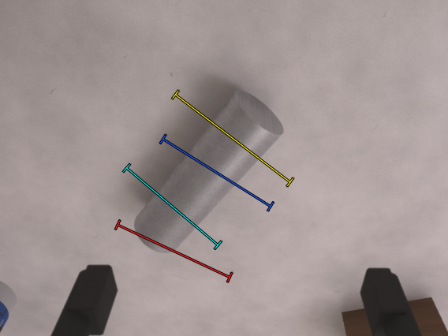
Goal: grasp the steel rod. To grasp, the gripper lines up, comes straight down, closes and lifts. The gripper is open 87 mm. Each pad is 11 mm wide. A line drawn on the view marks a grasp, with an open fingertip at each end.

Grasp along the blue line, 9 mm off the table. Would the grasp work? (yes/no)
yes
